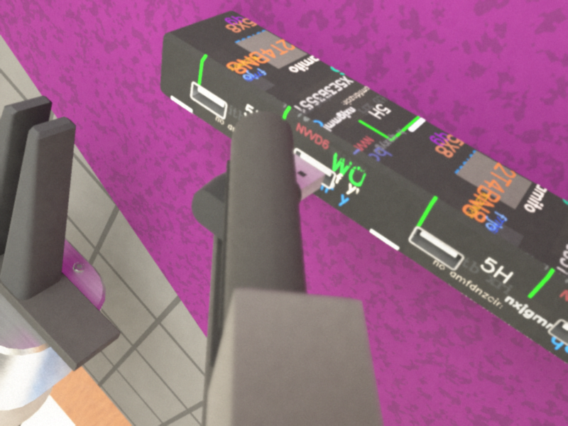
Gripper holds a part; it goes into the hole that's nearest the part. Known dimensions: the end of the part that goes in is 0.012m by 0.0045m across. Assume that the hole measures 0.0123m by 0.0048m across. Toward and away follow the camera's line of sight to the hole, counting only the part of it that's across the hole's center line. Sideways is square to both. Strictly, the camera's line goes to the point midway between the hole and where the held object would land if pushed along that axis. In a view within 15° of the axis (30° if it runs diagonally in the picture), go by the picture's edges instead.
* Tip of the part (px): [303, 168]
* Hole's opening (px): [313, 168]
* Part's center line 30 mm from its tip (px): [222, 214]
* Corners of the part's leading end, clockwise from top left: [286, 147], [326, 173], [319, 188], [280, 162]
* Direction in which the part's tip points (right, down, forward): [0.56, -0.37, 0.74]
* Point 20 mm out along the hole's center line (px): [265, 204]
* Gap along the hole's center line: 8.2 mm
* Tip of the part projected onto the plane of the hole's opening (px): [321, 154]
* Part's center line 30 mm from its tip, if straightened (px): [219, 230]
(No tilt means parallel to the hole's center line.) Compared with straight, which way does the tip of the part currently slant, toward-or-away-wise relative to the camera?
Away from the camera
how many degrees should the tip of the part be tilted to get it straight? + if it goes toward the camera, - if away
+7°
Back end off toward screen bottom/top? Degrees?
Toward screen top, 4°
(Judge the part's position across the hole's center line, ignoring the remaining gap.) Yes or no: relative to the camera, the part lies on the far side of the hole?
No
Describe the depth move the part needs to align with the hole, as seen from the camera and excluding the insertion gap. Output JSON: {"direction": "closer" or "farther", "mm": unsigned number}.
{"direction": "farther", "mm": 5.2}
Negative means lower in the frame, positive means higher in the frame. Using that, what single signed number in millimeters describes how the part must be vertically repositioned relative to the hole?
-1.6 mm
